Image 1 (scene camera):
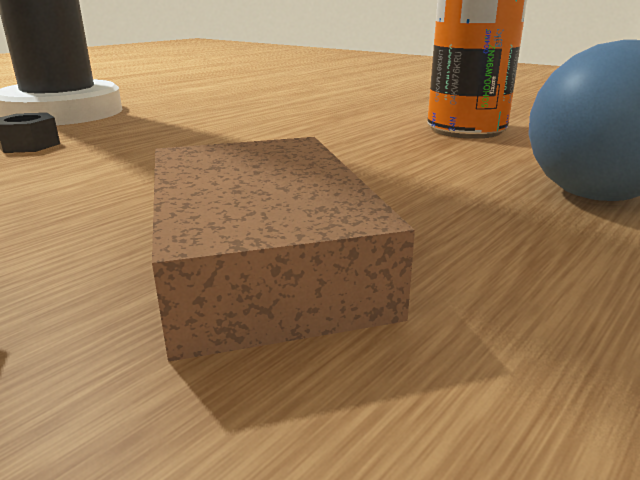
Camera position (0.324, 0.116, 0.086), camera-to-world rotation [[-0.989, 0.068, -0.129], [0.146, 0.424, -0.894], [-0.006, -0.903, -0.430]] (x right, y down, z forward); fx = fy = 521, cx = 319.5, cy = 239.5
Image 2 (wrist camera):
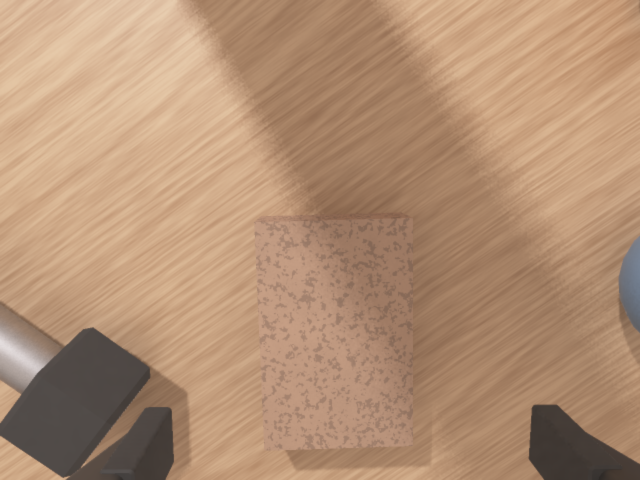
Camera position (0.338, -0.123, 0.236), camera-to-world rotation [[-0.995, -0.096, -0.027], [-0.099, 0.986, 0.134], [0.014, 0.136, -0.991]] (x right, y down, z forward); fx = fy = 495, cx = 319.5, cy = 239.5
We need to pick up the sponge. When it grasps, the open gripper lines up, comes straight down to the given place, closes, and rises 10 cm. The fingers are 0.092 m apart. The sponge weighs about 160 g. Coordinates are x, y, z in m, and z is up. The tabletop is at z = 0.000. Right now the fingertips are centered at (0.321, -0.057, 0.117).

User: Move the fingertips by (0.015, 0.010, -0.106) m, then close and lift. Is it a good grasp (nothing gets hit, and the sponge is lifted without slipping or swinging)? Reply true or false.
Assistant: false
